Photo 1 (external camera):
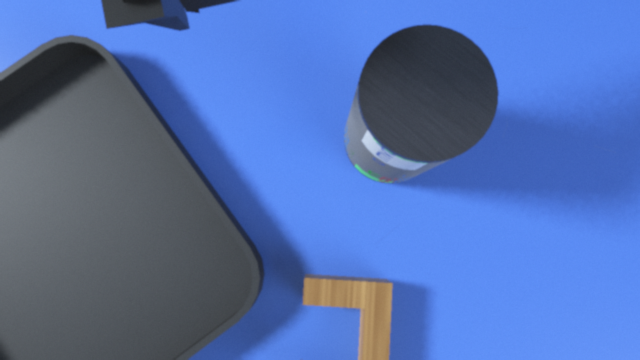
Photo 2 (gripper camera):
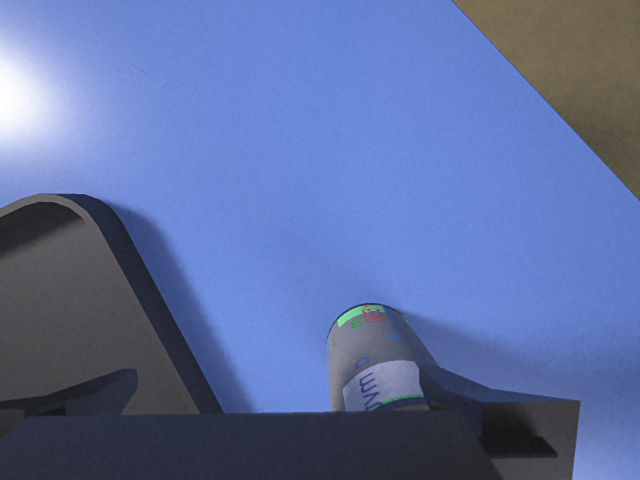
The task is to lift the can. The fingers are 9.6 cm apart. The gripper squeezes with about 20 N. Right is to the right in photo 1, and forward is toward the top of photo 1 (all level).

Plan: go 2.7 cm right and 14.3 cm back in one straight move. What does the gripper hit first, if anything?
Nothing
